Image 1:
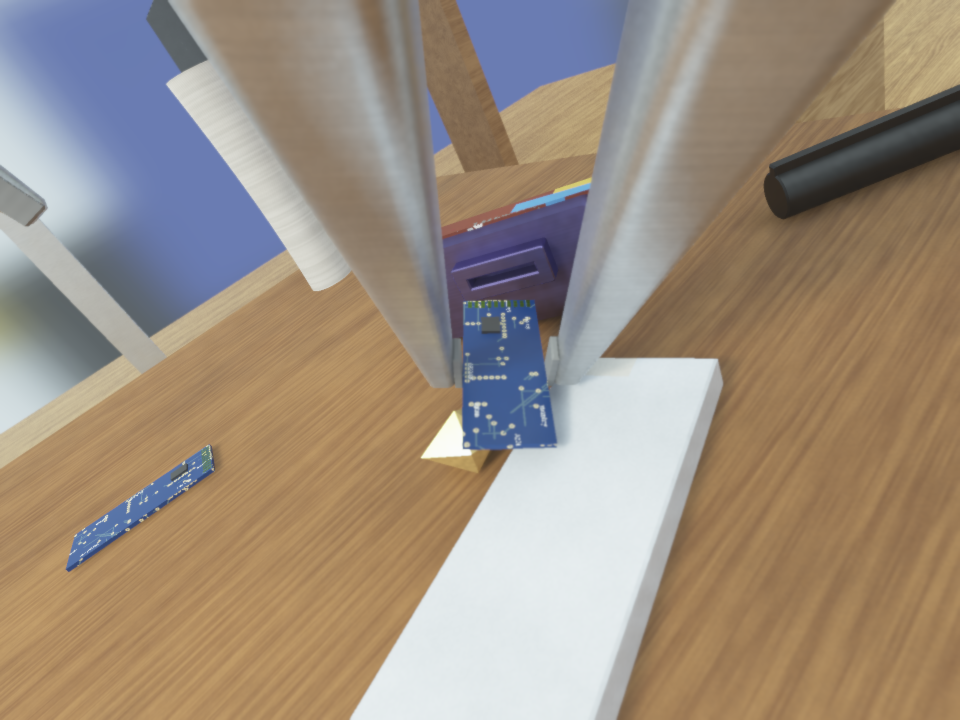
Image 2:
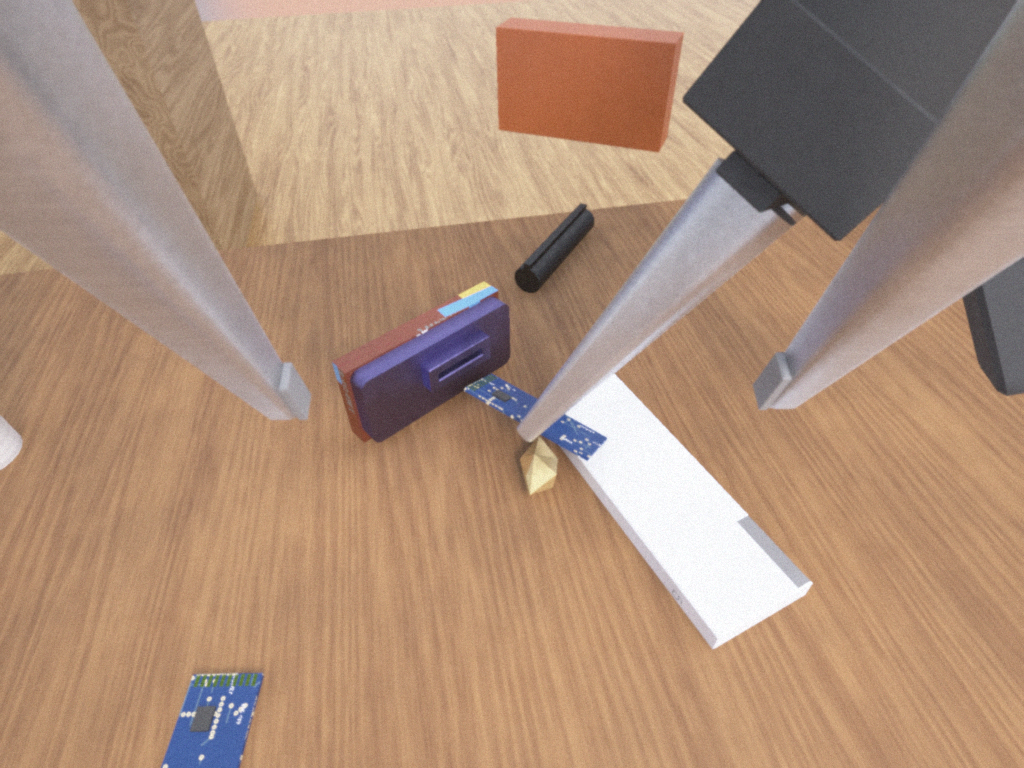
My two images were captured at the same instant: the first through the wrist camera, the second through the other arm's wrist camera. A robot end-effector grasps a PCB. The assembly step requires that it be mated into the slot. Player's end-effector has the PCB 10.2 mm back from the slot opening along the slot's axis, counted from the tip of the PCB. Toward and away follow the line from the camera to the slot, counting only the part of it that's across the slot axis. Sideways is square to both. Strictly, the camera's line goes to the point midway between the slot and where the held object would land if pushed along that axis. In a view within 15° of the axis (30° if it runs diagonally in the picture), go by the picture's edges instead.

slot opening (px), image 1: [501, 276]
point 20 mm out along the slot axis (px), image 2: [492, 387]
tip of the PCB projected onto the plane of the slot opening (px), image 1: [506, 285]
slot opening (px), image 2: [461, 364]
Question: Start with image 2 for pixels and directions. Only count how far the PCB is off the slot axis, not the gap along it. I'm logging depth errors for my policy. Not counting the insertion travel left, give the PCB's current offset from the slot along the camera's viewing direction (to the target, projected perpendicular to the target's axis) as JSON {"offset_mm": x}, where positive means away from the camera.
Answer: {"offset_mm": 3.1}
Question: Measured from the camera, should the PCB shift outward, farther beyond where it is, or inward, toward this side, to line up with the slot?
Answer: Inward
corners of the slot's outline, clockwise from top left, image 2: [439, 374], [482, 348], [482, 354], [440, 380]
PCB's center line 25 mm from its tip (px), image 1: [502, 354]
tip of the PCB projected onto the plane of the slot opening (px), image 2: [462, 370]
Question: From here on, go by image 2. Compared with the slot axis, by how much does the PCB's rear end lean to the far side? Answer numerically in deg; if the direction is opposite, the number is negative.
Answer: 14.2
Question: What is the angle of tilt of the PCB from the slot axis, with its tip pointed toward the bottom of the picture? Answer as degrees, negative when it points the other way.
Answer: 7.3
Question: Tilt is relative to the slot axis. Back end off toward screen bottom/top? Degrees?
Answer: Toward screen top, 7.3°
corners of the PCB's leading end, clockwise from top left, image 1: [463, 300], [534, 299], [533, 303], [463, 305]
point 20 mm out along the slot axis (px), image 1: [486, 310]
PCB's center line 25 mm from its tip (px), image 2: [527, 409]
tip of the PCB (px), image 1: [498, 302]
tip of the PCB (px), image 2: [478, 381]
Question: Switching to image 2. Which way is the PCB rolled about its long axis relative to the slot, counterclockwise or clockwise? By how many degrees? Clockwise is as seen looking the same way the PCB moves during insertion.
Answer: 24.0° clockwise
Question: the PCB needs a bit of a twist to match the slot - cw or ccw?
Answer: ccw
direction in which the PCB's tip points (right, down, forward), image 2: [-0.83, -0.46, 0.31]
